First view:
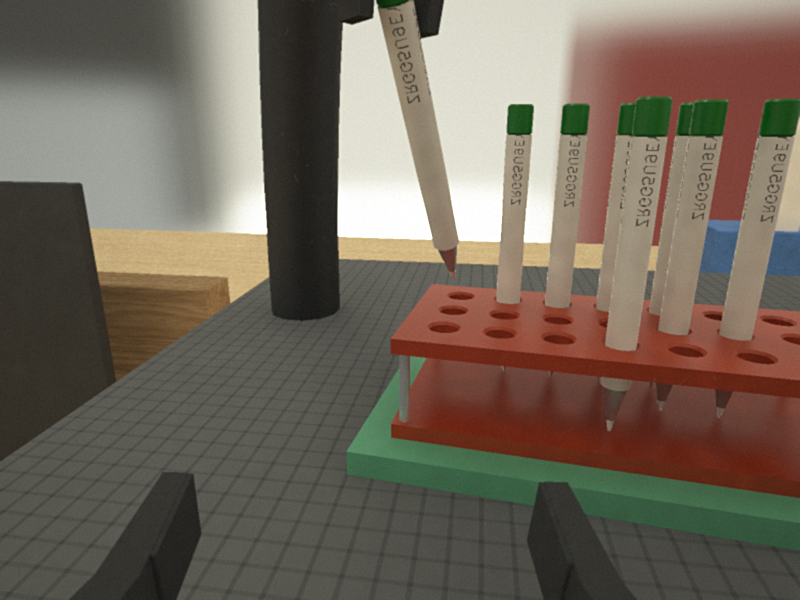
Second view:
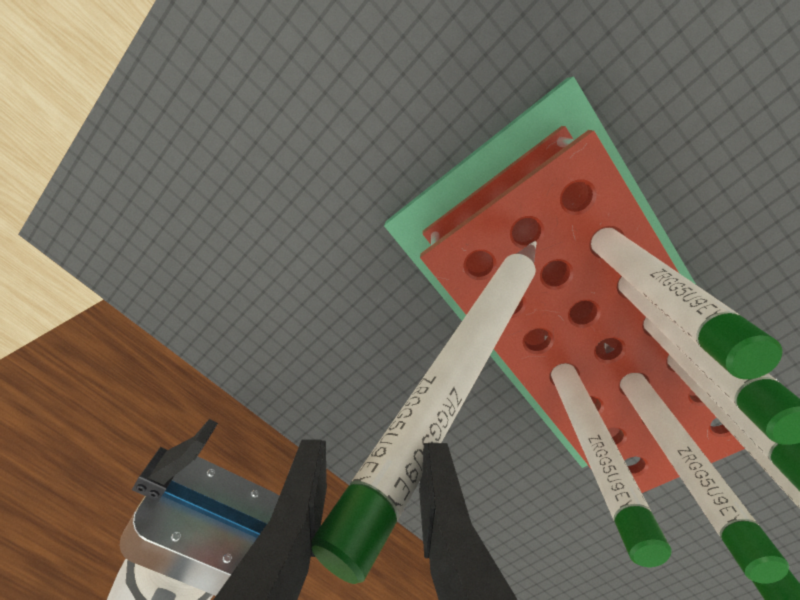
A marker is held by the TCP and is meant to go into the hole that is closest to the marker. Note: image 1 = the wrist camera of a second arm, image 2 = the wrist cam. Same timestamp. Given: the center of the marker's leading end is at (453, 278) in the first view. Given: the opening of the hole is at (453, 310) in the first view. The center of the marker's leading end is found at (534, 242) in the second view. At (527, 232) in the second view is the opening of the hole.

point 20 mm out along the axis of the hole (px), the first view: (454, 273)
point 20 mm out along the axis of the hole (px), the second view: (536, 244)
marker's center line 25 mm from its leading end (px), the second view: (518, 269)
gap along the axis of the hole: 18 mm
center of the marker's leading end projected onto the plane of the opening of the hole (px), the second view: (527, 232)
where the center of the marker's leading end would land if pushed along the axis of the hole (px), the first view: (452, 309)
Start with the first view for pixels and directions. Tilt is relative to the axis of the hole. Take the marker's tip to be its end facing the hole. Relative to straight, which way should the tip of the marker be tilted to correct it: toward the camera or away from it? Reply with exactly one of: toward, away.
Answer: toward
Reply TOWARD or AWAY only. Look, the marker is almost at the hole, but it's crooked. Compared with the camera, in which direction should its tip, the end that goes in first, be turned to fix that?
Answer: TOWARD
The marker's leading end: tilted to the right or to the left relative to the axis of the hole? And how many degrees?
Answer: 11° right
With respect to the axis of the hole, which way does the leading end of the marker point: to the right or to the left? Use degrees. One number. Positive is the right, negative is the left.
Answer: 11
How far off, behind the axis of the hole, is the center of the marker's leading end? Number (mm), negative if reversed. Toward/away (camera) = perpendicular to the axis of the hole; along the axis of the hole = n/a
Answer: 0
